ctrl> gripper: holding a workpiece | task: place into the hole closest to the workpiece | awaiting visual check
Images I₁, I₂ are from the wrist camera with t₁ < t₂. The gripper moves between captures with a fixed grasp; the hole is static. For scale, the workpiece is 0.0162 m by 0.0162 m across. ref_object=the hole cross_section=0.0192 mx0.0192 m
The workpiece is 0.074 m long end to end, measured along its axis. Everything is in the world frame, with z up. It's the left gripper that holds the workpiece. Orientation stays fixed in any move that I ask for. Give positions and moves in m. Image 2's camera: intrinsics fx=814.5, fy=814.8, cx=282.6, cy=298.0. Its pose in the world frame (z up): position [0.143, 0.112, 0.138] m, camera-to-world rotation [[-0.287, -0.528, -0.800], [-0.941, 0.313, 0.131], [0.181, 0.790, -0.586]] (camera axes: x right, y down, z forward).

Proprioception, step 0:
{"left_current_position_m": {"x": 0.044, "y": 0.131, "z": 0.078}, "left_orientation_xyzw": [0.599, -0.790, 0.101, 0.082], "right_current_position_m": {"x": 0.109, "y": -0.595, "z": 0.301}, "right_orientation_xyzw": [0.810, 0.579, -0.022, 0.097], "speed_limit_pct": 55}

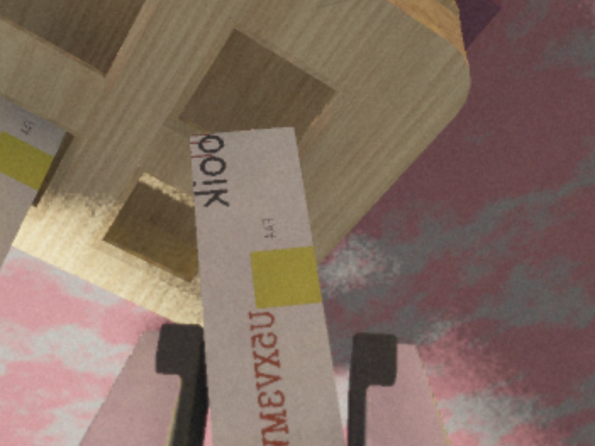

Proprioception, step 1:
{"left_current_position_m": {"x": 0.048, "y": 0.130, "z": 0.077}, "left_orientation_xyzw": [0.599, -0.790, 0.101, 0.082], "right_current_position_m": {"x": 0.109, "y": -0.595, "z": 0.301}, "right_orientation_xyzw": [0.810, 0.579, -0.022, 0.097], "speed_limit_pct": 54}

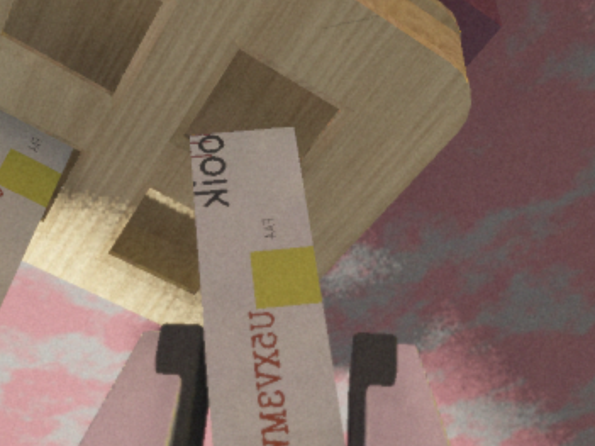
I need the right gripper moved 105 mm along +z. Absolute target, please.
{"x": 0.109, "y": -0.595, "z": 0.406}
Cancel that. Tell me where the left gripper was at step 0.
{"x": 0.044, "y": 0.131, "z": 0.078}
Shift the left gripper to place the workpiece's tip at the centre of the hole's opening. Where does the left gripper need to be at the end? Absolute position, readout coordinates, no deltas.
{"x": 0.050, "y": 0.126, "z": 0.072}
